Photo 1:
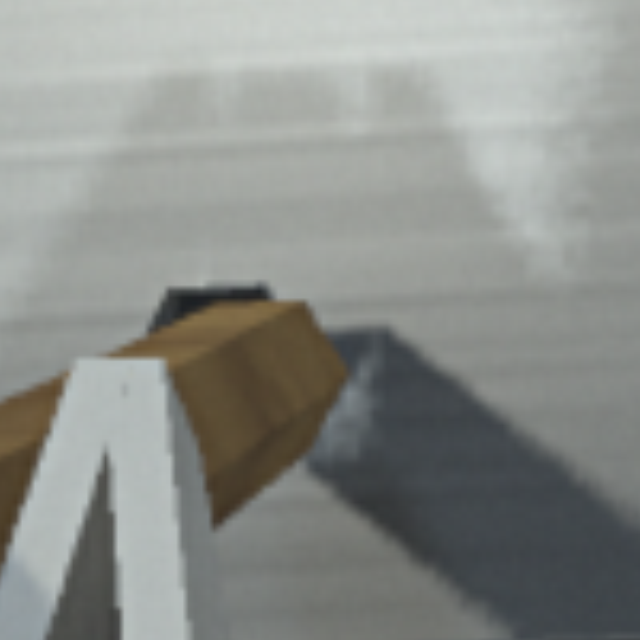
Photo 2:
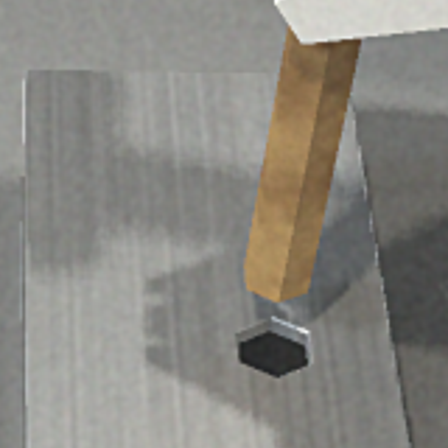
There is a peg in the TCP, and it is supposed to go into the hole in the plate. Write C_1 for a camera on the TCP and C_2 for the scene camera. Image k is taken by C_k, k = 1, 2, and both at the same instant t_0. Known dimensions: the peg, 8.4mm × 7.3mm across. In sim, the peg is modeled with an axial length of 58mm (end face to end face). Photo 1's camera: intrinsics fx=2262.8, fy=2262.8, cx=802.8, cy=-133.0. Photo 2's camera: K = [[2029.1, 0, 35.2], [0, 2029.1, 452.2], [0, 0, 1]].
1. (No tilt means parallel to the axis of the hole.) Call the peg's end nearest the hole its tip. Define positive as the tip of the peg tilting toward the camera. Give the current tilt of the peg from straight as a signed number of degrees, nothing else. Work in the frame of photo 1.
-3

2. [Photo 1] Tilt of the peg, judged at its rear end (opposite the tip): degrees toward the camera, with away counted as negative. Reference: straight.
3°
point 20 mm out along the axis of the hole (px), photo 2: x=295, y=222
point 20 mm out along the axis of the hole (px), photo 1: x=64, y=424
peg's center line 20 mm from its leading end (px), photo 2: x=302, y=144
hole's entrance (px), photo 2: x=274, y=346
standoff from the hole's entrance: 6 mm
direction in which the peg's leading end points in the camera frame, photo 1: [0.00, 0.08, 1.00]
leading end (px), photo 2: x=275, y=282
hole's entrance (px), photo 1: x=220, y=373

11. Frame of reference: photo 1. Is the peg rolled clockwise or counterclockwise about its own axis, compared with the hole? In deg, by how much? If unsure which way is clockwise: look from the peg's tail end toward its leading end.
1° clockwise
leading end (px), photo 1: x=265, y=376
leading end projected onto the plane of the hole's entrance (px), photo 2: x=269, y=320

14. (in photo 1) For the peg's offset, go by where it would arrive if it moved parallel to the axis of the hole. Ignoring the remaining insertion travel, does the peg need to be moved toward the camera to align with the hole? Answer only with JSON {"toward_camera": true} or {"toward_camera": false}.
{"toward_camera": false}
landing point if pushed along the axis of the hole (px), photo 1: x=304, y=363
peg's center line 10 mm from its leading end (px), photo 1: x=211, y=410
